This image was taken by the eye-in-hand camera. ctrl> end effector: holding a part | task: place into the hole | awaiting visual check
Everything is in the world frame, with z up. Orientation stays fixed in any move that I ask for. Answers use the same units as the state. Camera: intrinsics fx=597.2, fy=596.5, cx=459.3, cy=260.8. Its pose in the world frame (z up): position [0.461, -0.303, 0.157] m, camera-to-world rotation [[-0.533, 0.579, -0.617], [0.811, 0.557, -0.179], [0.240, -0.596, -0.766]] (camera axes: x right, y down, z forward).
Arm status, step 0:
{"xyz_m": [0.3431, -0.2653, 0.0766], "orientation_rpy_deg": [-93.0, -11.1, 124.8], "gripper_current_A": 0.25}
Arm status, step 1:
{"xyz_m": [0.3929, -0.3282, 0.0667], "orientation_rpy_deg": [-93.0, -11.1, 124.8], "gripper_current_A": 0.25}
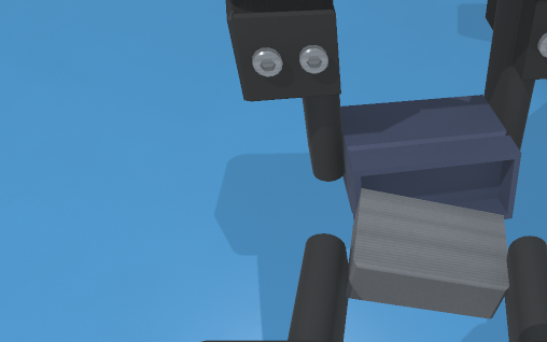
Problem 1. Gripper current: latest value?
0.25 A
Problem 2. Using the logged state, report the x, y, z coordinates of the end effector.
[0.3929, -0.3282, 0.0667]
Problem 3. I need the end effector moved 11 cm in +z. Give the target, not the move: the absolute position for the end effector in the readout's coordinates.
[0.3929, -0.3282, 0.1767]
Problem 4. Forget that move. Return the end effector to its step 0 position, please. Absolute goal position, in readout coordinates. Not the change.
[0.3431, -0.2653, 0.0766]
